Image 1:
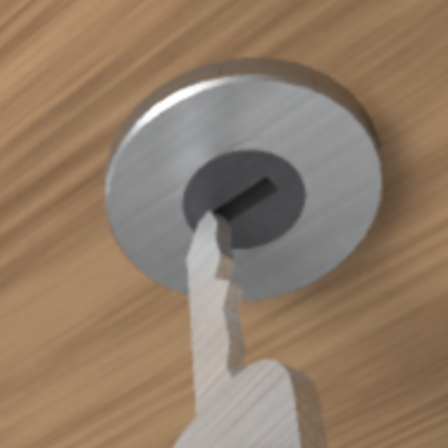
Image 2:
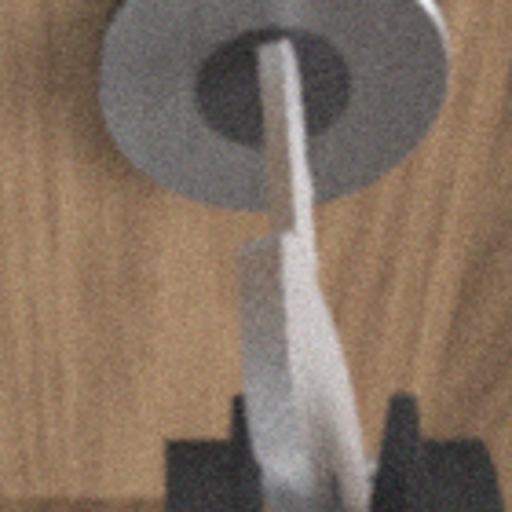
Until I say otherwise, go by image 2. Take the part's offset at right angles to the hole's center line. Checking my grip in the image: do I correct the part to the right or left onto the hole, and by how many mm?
Left, 0.8 mm
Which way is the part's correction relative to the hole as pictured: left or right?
Left
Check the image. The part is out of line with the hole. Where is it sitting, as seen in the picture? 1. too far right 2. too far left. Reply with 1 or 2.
1
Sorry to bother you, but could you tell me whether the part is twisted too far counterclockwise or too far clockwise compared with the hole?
Counterclockwise
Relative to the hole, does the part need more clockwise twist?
Yes.
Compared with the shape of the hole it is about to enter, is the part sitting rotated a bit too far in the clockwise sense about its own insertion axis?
No
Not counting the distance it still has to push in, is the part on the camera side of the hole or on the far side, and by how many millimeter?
On the camera side, 4.0 mm.
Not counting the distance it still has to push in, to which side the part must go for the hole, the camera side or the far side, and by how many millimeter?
To the far side, 4.0 mm.
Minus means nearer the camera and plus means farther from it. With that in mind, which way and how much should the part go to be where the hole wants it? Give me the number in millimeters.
+4.0 mm
